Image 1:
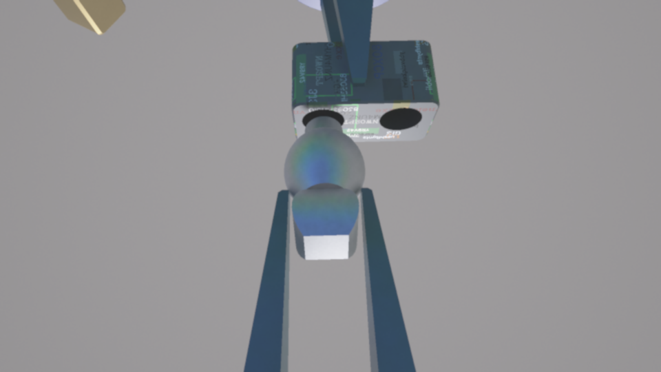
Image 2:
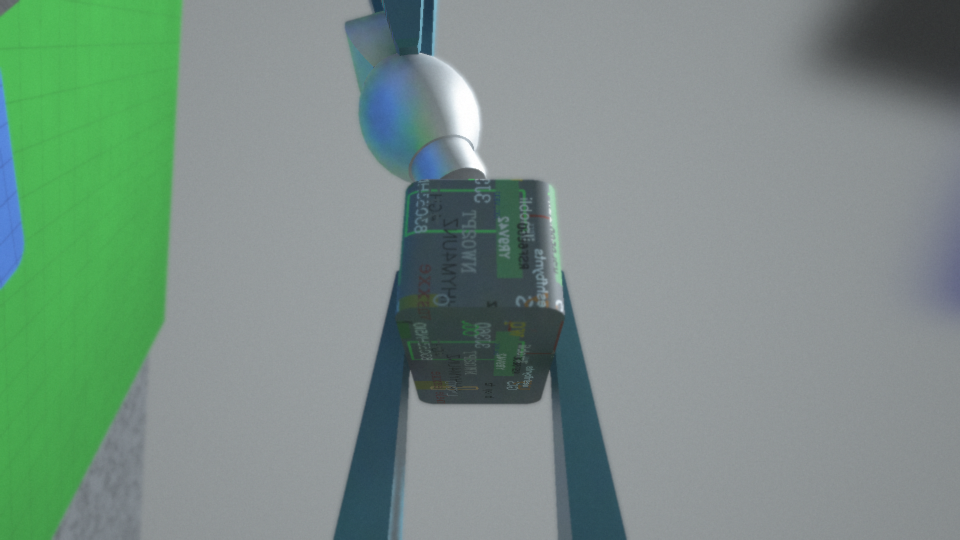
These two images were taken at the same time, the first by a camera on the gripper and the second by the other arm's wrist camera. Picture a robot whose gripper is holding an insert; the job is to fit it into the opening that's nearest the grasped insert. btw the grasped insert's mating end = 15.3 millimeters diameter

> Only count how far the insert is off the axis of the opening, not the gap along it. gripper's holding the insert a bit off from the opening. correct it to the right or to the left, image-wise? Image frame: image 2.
to the right
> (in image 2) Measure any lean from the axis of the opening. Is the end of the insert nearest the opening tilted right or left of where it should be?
right
